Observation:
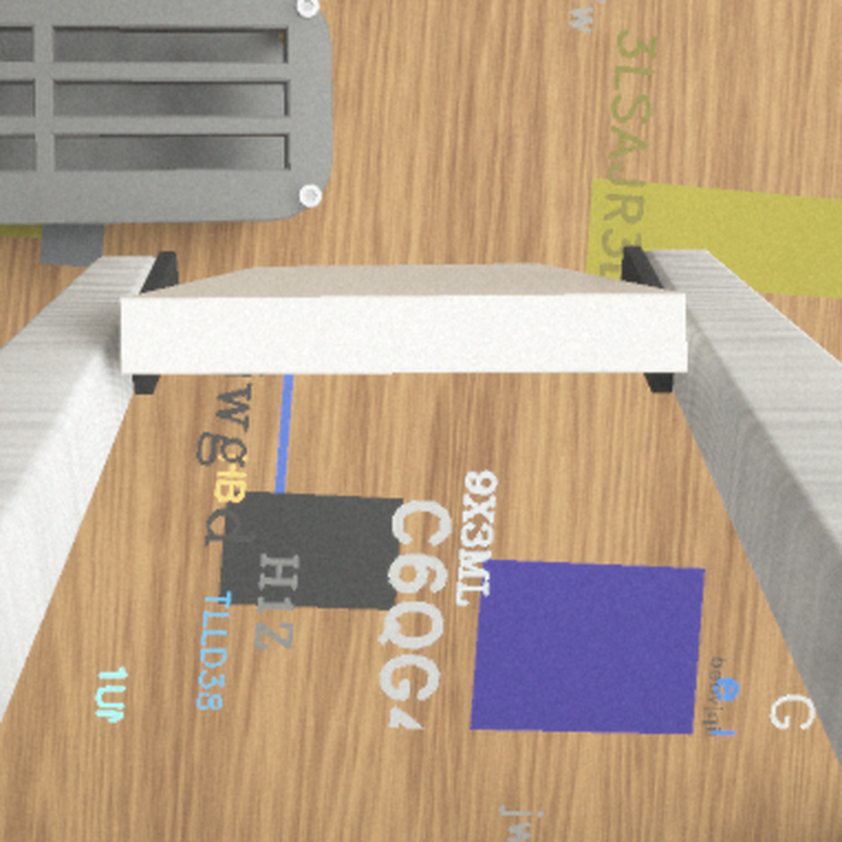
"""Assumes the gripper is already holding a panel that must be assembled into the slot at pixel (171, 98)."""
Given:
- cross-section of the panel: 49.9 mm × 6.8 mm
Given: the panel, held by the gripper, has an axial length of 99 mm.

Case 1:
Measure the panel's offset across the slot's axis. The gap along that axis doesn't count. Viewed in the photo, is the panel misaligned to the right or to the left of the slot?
Right
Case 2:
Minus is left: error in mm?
40.0 mm
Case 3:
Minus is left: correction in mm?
-40.0 mm
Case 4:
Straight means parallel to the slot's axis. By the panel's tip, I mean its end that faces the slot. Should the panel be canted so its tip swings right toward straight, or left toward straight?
Left
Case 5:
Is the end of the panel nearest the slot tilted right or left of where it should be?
right
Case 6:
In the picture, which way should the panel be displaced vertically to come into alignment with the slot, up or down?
Up
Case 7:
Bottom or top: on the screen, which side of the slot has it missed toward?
bottom
